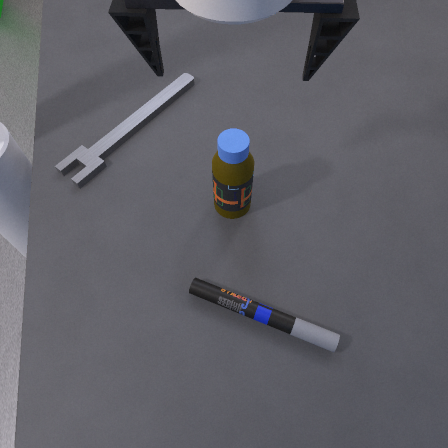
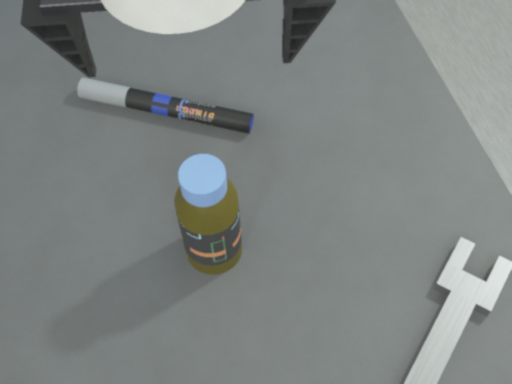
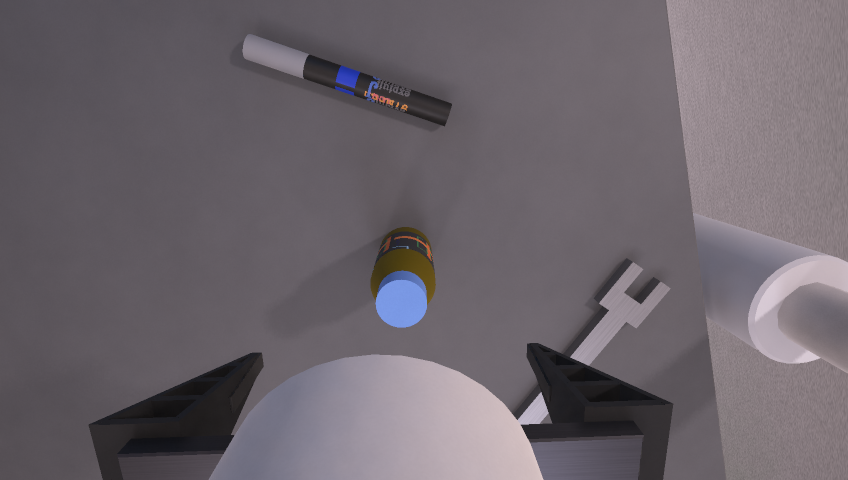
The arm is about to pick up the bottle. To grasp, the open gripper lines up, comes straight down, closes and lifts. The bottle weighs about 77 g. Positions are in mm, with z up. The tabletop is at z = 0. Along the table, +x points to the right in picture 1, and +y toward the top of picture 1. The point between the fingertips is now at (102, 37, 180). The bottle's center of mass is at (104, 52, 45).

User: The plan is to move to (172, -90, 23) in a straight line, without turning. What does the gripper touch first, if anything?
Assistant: Nothing
